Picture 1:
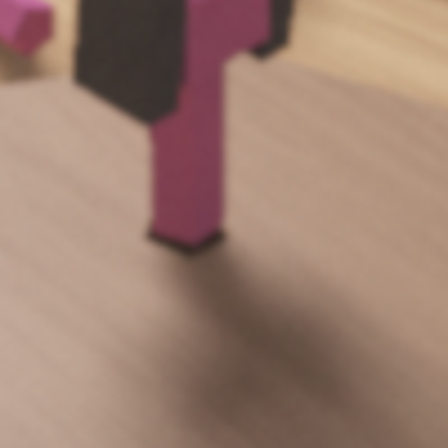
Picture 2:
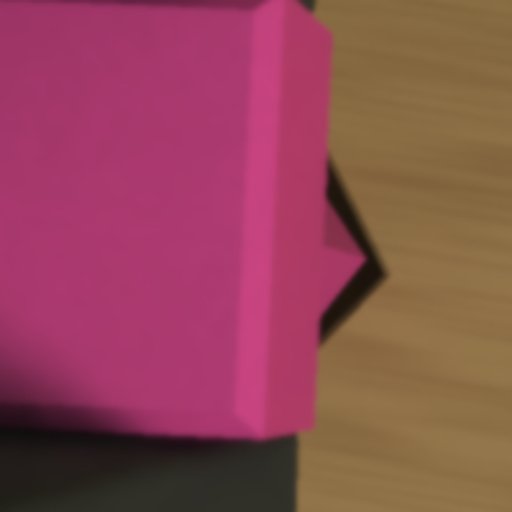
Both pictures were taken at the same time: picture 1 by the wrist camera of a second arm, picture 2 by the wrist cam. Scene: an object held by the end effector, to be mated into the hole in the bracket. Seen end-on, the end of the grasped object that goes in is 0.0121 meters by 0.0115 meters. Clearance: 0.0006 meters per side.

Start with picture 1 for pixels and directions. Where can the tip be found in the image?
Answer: [186, 221]
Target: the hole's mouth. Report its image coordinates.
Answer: [186, 228]
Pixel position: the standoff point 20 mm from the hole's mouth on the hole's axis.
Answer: [191, 126]
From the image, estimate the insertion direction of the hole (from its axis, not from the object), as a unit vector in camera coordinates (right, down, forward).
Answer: [-0.01, 0.84, 0.54]
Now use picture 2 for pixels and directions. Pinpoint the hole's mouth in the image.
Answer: [266, 254]
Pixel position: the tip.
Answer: [259, 254]
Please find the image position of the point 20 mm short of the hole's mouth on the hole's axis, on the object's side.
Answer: [179, 248]
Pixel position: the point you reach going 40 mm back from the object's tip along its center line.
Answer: [92, 214]
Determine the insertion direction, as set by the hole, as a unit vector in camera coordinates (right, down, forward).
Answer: [0.07, -0.01, 1.00]
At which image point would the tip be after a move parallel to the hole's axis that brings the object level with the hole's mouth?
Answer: [265, 254]
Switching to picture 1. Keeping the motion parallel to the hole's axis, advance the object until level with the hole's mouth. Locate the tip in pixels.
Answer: [186, 228]
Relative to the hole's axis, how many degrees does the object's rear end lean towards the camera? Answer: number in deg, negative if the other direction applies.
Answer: -1
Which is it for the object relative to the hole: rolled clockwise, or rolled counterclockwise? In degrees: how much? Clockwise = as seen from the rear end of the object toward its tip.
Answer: Counterclockwise, 7°
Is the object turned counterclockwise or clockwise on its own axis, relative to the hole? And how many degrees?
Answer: Counterclockwise, 7°
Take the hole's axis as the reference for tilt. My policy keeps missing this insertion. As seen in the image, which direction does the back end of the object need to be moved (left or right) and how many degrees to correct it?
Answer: Right, 3 degrees
